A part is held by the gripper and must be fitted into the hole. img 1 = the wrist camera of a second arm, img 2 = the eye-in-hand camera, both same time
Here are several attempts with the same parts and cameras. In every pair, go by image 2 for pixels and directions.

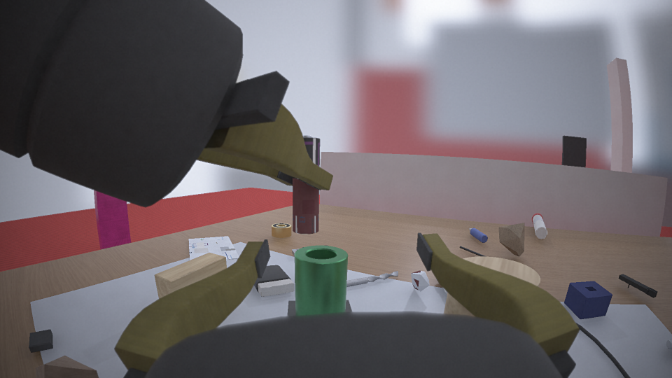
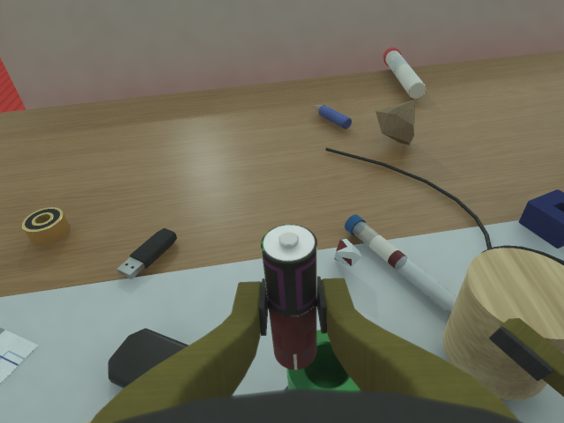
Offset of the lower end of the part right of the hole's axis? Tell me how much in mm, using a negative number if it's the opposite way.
-11
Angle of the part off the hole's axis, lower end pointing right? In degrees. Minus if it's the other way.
1
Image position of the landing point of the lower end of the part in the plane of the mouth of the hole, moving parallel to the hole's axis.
[295, 366]
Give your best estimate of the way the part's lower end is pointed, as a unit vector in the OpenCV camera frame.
[0.05, 0.77, 0.63]

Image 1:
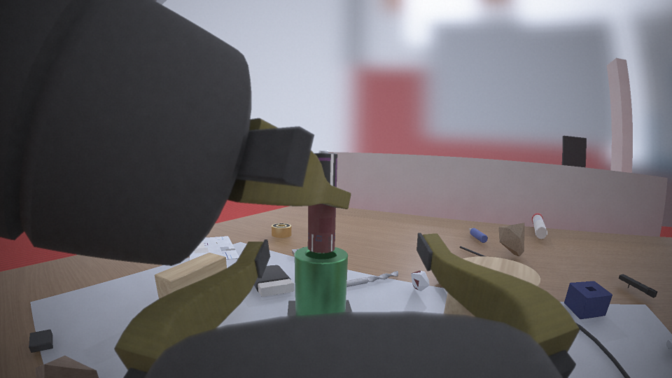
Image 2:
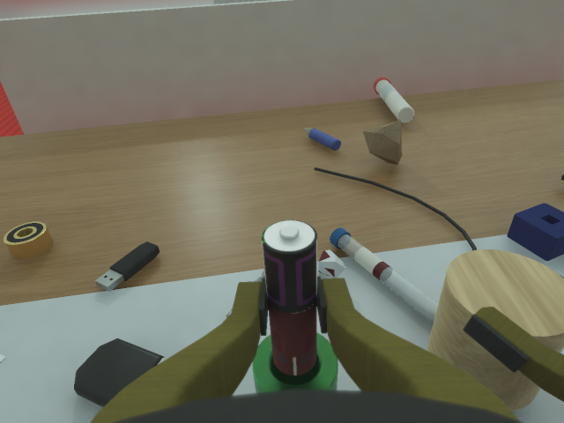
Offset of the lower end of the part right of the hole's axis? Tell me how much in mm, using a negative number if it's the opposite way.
0
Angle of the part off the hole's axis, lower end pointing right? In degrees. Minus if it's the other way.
0
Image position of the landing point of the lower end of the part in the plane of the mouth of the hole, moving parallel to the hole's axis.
[294, 361]
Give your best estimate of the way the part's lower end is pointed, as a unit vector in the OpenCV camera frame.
[0.05, 0.83, 0.55]

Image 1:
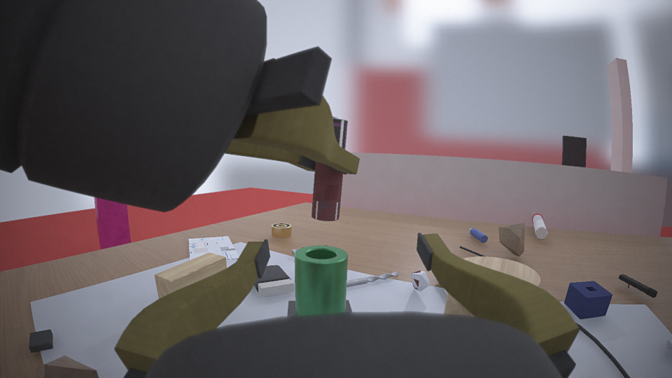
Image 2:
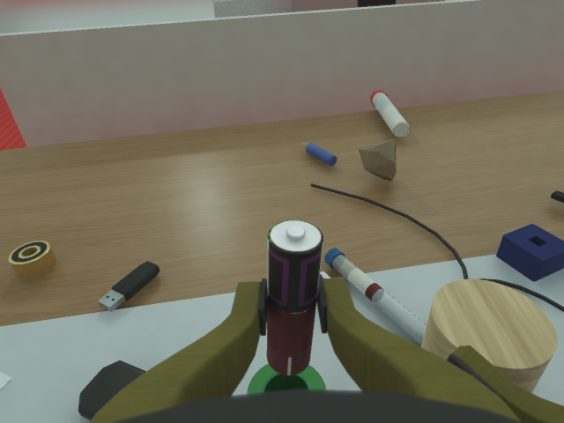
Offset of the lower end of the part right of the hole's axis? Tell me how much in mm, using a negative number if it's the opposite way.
1
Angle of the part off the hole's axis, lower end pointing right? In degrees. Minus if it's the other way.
-4
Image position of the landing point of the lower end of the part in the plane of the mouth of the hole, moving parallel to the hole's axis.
[290, 390]
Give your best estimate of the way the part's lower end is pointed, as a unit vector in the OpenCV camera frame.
[-0.03, 0.83, 0.56]
